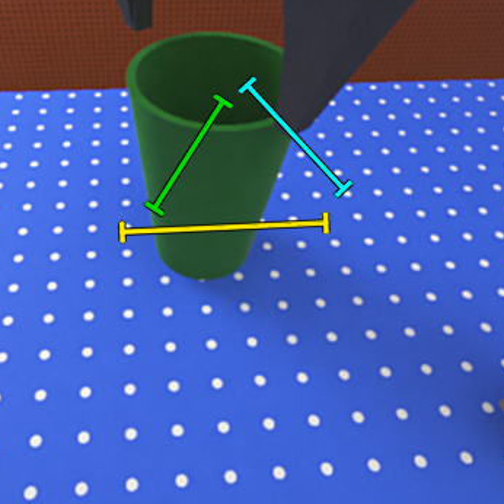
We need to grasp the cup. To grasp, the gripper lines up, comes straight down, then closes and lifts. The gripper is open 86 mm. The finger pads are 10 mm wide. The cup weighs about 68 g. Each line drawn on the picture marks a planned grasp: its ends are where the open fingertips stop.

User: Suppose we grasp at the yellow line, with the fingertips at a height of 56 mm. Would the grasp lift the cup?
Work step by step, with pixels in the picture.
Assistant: Open fingertips: (122, 232) and (325, 222)
Way in: clear.
The fingers overlap it by 47 mm from their tips.
They meet a corner or a slope.
That's too steep for friction to hold.
Answer: No.
